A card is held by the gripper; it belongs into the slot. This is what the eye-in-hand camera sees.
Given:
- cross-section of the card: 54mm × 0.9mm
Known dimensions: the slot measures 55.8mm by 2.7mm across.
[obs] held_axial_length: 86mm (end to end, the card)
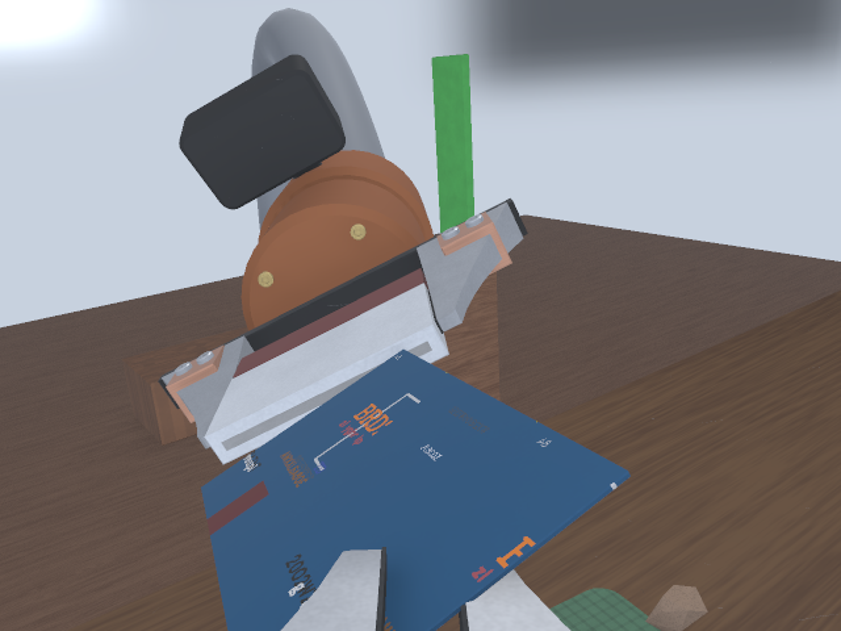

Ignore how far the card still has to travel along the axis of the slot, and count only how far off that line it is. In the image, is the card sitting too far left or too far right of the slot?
Left

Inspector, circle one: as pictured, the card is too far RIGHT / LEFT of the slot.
Left

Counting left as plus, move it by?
-3.4 mm

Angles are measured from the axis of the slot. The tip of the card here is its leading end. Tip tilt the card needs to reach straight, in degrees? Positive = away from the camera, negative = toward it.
-13°

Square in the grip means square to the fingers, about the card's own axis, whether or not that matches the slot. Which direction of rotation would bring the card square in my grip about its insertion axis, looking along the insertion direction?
Clockwise

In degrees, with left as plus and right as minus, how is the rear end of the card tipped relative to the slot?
-15°

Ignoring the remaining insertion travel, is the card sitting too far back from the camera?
Yes.

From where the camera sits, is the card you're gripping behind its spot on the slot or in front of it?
Behind

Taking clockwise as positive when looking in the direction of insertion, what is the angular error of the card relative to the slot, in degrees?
-2°

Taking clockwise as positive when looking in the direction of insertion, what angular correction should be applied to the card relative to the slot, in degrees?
2°
